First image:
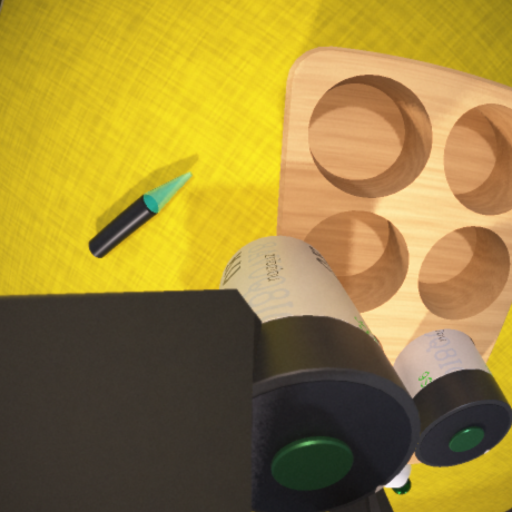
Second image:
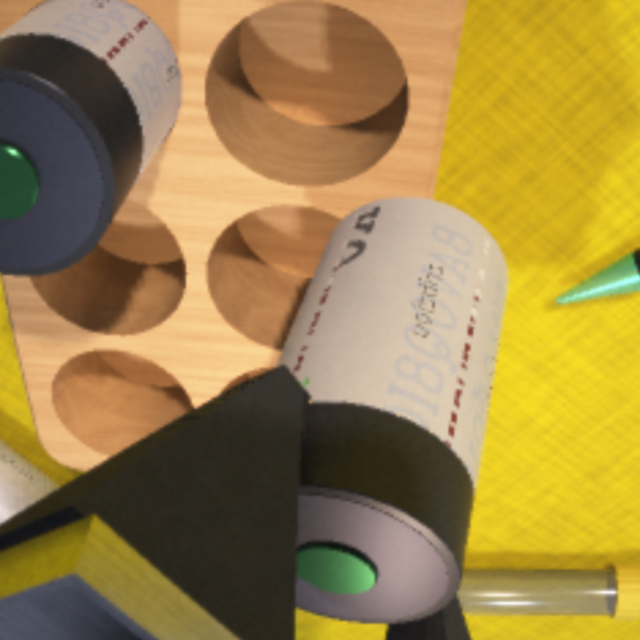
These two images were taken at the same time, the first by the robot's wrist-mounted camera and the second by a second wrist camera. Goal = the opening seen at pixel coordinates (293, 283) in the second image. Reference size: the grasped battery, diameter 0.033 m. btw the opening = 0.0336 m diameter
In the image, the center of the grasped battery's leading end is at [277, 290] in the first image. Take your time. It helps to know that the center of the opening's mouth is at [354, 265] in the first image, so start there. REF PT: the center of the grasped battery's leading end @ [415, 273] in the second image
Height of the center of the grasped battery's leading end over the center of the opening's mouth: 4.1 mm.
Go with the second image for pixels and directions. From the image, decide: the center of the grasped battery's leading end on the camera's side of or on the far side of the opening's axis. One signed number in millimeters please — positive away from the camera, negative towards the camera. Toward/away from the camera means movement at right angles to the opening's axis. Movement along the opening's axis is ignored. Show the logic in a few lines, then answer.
The second image: tip at [415, 273], opening at [293, 283]
The first image: tip at [277, 290], opening at [354, 265]
Let g be the gap along the axis, d the offset away from the second image's camera, and s the offset to the right in the second image
s ≈ 21.5 mm
In the second image it looks -6.9 mm out along the axis: 0.58 g + 0.81 d - 0.1 s = -6.9
In the first image it looks 0.0 mm out along the axis: 0.44 g - 0.8 d - 0.41 s = 0.0
Solving: g = 4.1 mm, d = -8.8 mm
Final answer: -8.8
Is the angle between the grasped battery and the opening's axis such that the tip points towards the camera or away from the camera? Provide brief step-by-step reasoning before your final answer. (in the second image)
Tip at [415, 273]
50 mm back along its center line: [353, 497]
If it were straight, that would be at [404, 480]
The difference has a component of 27.3 px away from the camera
At about 4.95 px/mm, that's 27.3 / 4.95 = 5.5 mm
Its tail end leans asin(5.5 / 50) = 6° that way, so its tip points towards the camera
Final answer: towards
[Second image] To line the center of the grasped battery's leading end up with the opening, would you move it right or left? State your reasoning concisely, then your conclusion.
Tip at [415, 273], opening at [293, 283]
Gap along the axis ≈ 4.1 mm
Pushed straight in, it lands at [416, 260]
Its miss has a component of 117.4 px right
Scale that way ≈ 5.46 px/mm
Offset = 117.4 / 5.46 = 21.5 mm
Final answer: left
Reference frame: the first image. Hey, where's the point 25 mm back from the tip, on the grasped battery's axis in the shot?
[285, 334]
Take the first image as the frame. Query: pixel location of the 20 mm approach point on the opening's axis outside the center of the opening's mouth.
[365, 300]
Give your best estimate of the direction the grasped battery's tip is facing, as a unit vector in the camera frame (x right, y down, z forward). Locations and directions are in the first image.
[-0.14, -0.39, 0.91]
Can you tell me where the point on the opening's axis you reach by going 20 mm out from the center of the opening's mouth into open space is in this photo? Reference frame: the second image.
[277, 349]
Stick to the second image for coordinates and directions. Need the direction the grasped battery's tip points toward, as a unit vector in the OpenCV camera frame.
[0.14, -0.77, 0.63]
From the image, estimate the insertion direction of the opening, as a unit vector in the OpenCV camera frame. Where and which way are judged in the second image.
[0.00, -0.72, 0.70]
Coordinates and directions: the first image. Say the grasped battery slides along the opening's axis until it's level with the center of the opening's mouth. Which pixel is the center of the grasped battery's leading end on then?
[278, 284]
